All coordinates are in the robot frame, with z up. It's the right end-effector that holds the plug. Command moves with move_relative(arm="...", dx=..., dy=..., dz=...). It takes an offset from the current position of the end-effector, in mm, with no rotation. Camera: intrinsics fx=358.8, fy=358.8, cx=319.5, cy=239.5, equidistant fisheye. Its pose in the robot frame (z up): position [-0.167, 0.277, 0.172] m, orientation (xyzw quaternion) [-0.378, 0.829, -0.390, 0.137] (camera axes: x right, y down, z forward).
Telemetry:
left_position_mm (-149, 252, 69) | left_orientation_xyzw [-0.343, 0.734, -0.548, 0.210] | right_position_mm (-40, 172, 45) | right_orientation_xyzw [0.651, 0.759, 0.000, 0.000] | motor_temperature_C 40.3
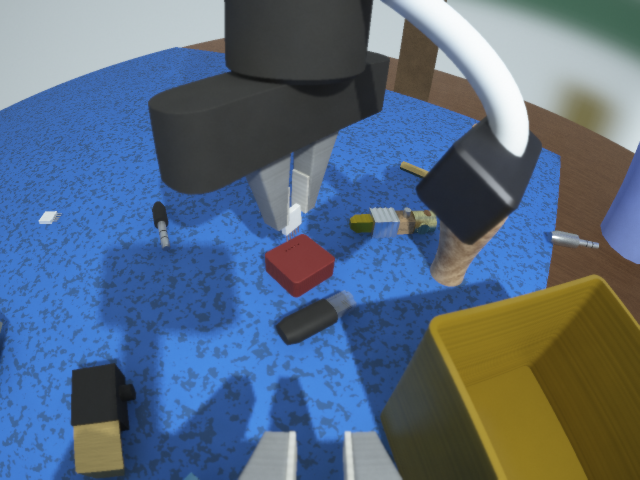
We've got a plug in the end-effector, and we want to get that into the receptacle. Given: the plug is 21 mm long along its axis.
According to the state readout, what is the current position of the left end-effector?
(-149, 252, 69)

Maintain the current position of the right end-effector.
move_relative(arm="right", dx=0, dy=0, dz=0)

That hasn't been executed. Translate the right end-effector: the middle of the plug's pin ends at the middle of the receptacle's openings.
move_relative(arm="right", dx=4, dy=-3, dz=-13)
